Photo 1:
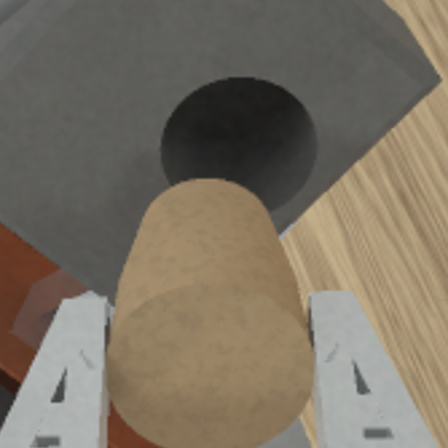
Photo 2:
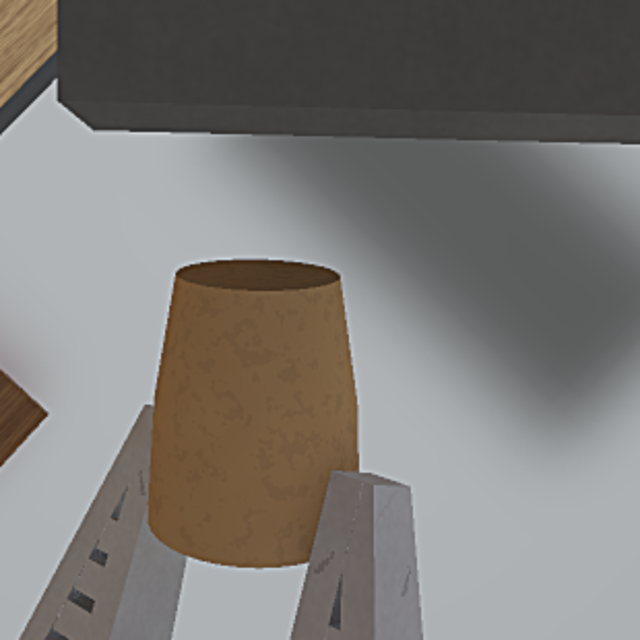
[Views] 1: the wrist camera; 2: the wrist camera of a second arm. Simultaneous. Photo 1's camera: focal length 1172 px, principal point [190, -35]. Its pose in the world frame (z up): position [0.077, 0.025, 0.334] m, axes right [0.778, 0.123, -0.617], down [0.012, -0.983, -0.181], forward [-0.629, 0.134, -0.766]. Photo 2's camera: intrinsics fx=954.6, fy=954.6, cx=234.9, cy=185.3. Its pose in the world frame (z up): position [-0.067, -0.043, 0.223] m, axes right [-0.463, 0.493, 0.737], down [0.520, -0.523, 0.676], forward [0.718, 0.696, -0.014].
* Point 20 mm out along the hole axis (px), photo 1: [255, 235]
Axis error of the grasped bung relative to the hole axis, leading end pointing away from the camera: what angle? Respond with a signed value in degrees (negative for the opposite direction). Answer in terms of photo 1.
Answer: -2
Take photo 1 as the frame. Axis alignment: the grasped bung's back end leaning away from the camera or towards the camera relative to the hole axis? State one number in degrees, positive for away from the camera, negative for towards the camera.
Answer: +2
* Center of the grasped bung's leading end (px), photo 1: [206, 236]
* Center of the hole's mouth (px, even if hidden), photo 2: [245, 105]
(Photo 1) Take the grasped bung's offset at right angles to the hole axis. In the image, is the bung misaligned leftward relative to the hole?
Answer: Yes
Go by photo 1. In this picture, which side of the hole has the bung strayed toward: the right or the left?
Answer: It has strayed toward the left.
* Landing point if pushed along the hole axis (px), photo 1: [199, 174]
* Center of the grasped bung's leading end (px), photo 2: [257, 273]
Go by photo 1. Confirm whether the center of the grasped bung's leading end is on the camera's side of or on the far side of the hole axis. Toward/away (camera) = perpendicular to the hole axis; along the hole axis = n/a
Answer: Far side
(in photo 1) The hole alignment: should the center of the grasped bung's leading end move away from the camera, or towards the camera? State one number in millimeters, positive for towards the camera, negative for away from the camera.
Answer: +2.5
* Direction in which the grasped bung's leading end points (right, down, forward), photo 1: [0.00, -0.34, 0.94]
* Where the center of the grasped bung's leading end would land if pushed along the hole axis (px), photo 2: [263, 111]
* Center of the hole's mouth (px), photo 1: [239, 149]
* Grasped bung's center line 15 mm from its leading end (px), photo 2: [254, 436]
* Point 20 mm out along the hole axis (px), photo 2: [239, 313]
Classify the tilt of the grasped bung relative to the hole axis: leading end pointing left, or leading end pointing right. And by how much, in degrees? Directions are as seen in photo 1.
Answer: 3° right
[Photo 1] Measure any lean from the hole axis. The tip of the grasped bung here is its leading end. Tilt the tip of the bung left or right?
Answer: Left
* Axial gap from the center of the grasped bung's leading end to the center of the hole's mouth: 14.6 mm
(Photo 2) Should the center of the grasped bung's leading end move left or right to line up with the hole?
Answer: Left
